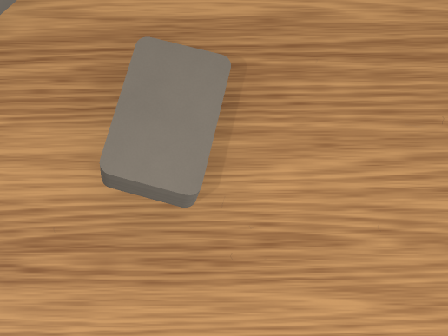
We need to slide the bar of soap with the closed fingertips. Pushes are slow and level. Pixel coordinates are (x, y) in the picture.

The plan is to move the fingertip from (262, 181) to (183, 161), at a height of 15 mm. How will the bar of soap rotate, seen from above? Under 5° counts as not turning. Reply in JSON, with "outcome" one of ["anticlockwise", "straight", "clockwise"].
{"outcome": "clockwise"}

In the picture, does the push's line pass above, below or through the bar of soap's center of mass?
Below it

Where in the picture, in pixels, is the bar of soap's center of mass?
(165, 120)
